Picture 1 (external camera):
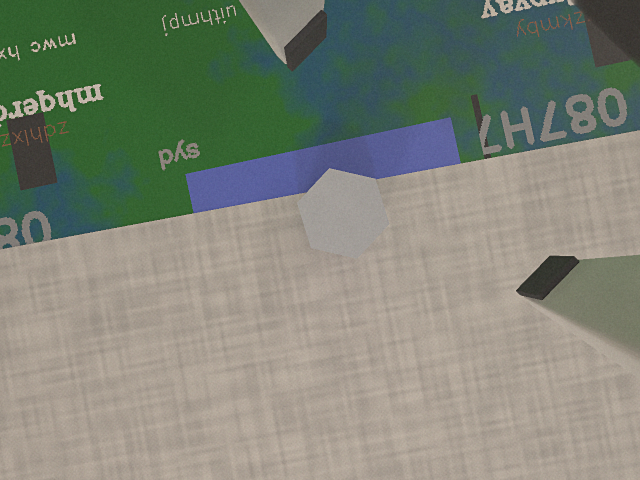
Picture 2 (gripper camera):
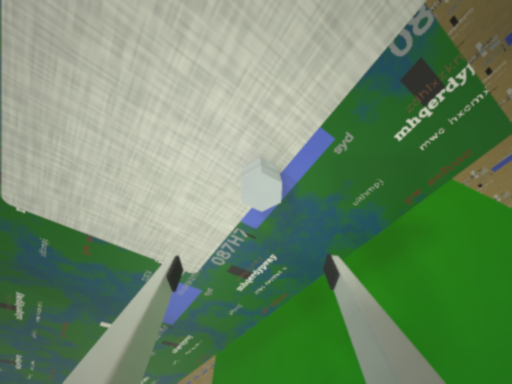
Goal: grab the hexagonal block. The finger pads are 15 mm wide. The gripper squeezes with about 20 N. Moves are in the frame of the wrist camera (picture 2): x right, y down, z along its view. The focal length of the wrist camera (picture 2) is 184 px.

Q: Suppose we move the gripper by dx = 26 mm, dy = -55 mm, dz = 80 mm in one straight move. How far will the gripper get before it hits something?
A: About 84 mm

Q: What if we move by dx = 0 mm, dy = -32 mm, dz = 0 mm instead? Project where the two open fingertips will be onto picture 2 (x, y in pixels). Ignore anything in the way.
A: (181, 212) and (324, 211)

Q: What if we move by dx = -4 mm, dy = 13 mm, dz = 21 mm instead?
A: (188, 269) and (309, 268)

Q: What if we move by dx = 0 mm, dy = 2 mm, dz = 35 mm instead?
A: (198, 248) and (309, 247)

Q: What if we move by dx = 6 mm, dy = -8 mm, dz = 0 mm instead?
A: (190, 249) and (333, 248)
